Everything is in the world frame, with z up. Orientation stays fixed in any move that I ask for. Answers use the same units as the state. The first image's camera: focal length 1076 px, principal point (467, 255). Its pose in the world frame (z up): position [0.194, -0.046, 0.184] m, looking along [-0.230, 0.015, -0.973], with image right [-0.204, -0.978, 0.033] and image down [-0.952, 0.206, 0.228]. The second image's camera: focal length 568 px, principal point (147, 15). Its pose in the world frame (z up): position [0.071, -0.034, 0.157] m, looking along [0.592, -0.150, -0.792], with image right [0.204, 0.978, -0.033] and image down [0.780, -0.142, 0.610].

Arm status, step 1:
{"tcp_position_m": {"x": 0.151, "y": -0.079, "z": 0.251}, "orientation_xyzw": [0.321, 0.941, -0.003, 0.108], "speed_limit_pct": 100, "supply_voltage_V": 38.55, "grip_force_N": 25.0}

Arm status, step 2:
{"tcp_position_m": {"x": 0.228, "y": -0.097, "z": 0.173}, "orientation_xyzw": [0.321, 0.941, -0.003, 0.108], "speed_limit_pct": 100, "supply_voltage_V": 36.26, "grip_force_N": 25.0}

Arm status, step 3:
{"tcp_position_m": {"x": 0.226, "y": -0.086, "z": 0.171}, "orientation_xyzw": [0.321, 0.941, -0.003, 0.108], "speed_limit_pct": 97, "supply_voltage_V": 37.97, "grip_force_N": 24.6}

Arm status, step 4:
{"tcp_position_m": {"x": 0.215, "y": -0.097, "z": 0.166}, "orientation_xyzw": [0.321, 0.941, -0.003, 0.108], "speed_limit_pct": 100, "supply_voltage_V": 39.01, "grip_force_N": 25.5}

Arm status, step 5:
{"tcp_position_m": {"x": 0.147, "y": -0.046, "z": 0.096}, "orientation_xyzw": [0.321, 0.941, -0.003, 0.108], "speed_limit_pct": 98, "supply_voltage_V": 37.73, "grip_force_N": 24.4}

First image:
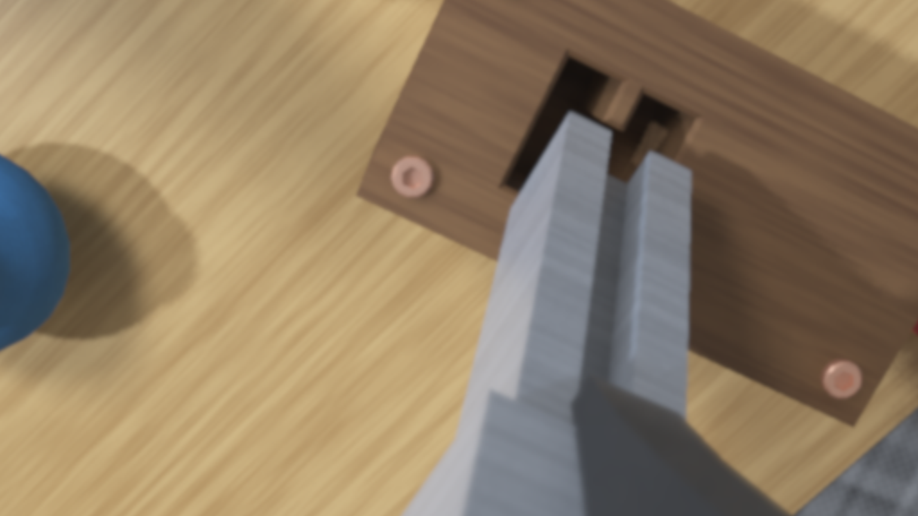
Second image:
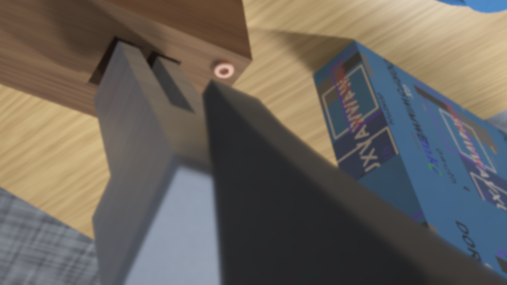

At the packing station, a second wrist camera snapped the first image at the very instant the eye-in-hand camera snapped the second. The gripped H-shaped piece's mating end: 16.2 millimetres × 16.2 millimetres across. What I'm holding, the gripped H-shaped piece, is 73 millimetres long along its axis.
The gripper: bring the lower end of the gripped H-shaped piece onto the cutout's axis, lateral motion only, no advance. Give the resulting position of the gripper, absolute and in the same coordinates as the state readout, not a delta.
{"x": 0.150, "y": -0.048, "z": 0.096}

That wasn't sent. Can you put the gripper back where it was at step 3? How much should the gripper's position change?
{"x": 0.079, "y": -0.040, "z": 0.075}

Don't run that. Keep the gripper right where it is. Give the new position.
{"x": 0.147, "y": -0.046, "z": 0.096}
